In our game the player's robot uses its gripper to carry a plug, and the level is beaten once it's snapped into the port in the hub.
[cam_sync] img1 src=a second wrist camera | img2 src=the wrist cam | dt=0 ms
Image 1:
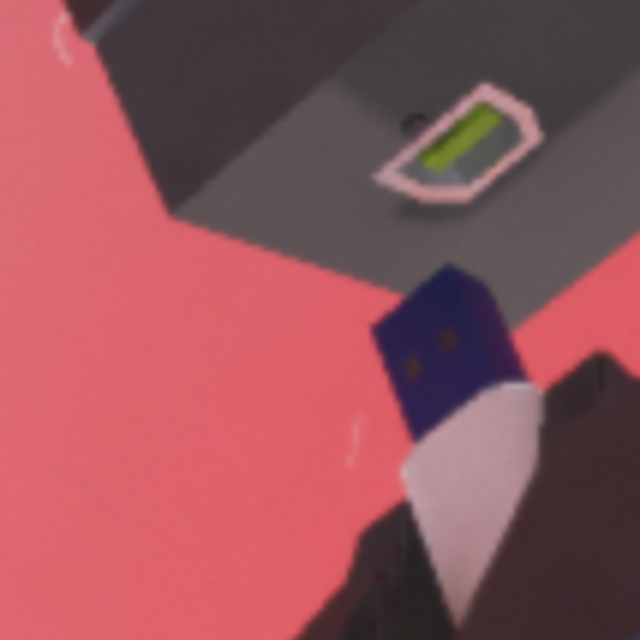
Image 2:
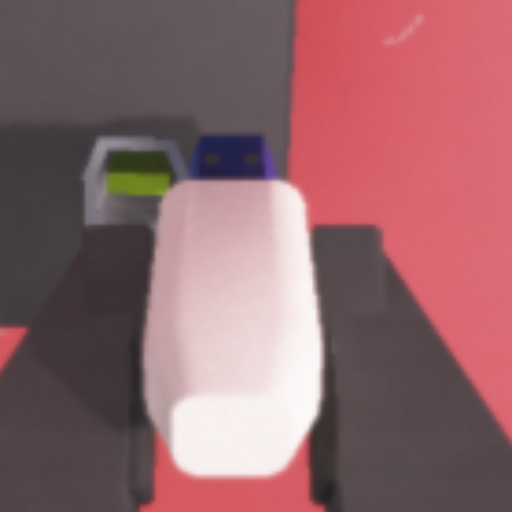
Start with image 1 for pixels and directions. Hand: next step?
Tilt the plug's tail end 3.8° to the right and 8.1° away from the viewer, pivoting on its tip. Shift the plug 7 mm to the right and 8 mm toward the viewer. Then push it straight in.
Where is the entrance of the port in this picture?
[467, 150]
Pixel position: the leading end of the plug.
[438, 308]
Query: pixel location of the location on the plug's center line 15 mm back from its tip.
[505, 472]
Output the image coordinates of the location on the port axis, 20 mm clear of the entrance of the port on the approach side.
[590, 375]
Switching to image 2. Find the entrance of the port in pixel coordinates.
[137, 186]
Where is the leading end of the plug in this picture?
[232, 168]
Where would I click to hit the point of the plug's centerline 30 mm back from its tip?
[232, 362]
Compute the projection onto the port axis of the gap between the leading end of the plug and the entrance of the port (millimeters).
6 mm
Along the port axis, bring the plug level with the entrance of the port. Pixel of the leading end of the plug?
[232, 148]
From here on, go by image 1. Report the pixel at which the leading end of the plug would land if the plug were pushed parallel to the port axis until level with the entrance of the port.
[405, 242]
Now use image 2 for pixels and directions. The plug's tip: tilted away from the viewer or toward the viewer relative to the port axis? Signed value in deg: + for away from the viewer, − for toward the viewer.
-8.8
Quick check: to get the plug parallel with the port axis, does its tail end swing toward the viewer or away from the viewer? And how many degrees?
Toward, 8.8°
